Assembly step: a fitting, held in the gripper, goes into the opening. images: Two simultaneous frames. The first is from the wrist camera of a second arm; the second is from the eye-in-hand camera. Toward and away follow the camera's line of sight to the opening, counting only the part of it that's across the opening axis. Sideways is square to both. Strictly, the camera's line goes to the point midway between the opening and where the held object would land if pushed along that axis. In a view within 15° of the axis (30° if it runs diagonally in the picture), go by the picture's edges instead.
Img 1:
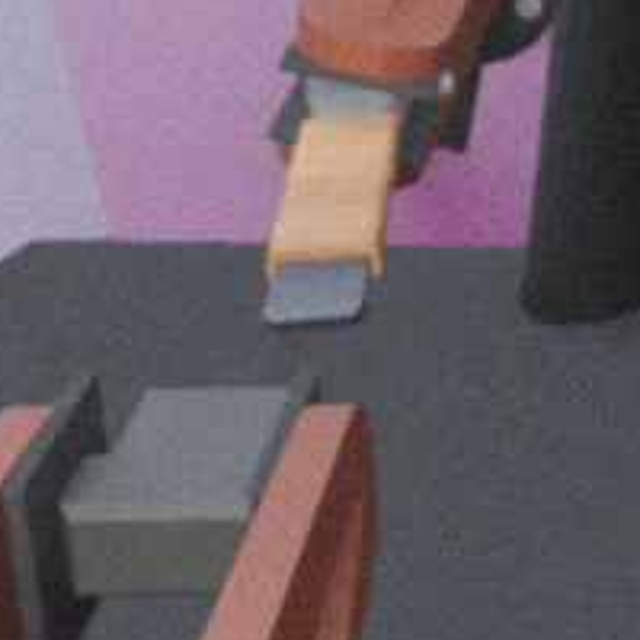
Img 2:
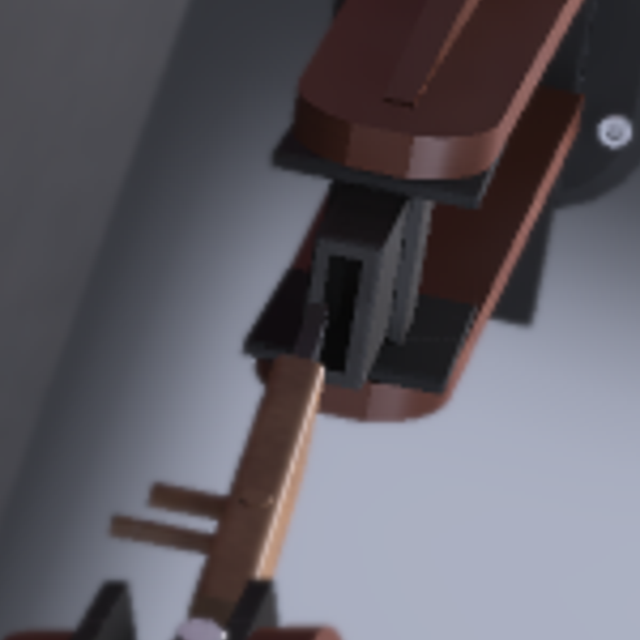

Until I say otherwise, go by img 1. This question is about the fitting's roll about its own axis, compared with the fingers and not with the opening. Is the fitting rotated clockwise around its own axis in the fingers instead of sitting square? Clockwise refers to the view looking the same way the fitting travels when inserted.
yes
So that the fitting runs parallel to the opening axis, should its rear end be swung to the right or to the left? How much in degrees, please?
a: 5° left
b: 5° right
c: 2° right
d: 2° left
b
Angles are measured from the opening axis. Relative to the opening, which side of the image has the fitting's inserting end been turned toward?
Right
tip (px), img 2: [311, 347]
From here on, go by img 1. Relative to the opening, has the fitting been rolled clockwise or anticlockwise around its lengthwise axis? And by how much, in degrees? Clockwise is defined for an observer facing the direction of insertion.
clockwise, 3°
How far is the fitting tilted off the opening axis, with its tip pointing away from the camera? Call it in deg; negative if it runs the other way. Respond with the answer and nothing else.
2
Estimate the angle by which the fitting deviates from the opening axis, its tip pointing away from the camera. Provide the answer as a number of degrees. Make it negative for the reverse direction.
2
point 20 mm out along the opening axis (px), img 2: [292, 402]
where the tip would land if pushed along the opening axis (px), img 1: [278, 409]
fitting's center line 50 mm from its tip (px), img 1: [352, 125]
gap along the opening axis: 18 mm
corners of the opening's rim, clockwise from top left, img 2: [329, 253], [363, 260], [344, 373], [311, 366]
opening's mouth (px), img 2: [337, 314]
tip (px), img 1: [312, 324]
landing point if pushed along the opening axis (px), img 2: [351, 271]
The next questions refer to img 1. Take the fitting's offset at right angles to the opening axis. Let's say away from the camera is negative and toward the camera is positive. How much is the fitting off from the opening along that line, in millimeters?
+3 mm
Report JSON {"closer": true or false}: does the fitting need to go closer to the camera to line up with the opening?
{"closer": false}
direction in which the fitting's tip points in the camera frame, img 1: [0.10, 0.41, -0.91]
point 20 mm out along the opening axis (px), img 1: [272, 321]
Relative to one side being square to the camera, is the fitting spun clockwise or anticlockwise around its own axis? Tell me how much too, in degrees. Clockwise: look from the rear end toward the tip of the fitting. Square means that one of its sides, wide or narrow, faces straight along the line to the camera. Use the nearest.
clockwise, 17°
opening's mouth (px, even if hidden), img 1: [231, 415]
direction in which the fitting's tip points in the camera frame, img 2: [-0.07, -0.44, 0.89]
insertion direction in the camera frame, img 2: [-0.02, -0.37, 0.93]
